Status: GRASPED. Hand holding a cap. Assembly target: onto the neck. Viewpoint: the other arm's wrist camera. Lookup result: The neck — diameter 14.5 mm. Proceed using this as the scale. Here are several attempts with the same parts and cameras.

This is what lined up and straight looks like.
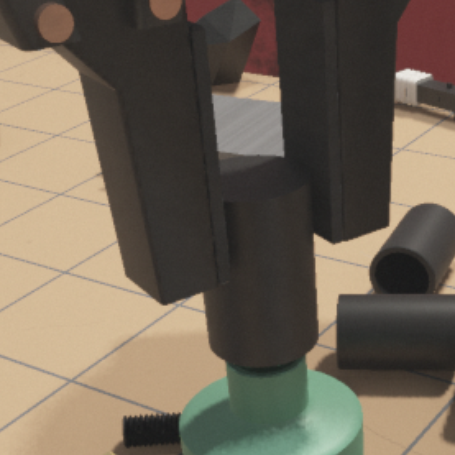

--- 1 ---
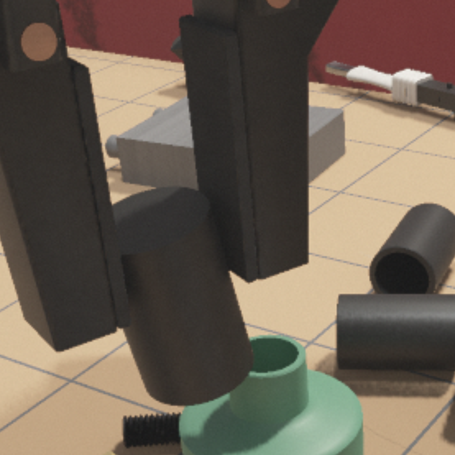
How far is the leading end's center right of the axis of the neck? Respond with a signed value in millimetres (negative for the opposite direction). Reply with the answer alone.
-11.7
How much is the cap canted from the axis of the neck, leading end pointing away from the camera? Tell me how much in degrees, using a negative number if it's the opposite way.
4.6
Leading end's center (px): (199, 369)
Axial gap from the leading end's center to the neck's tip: 1.8 mm

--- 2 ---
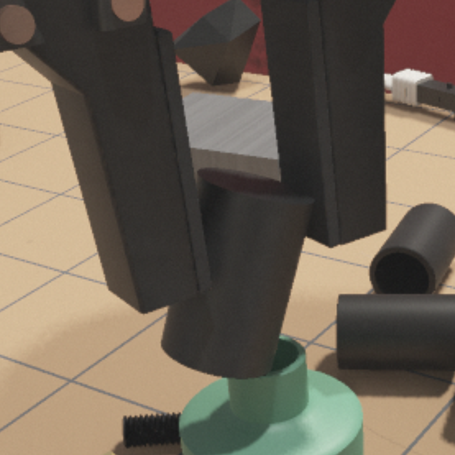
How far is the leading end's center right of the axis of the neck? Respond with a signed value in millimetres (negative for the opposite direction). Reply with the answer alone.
-8.6
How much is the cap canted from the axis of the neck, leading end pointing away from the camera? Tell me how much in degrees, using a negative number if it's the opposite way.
-10.4
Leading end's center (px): (216, 355)
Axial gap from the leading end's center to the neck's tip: 3.5 mm

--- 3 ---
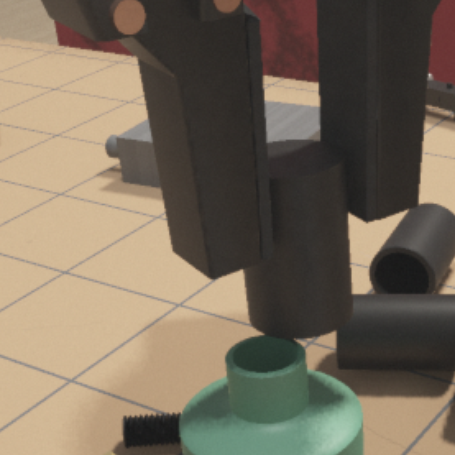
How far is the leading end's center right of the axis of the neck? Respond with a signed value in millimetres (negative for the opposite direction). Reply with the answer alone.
7.0
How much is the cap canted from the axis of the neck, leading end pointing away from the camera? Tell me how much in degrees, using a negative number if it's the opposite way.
-2.1
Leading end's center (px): (301, 314)
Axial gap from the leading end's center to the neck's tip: 1.6 mm

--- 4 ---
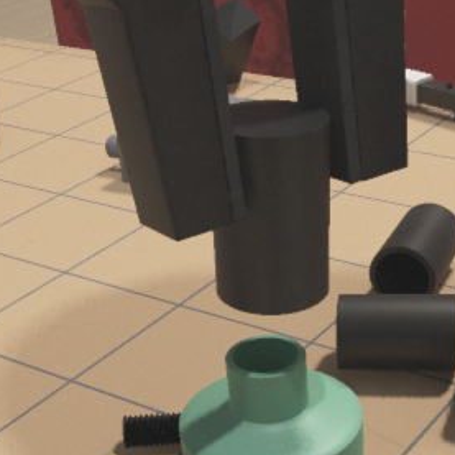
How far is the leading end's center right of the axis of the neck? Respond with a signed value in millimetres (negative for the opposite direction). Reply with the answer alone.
2.2
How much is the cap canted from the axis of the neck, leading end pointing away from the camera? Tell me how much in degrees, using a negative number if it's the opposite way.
-1.7
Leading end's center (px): (272, 289)
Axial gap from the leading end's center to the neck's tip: 12.1 mm
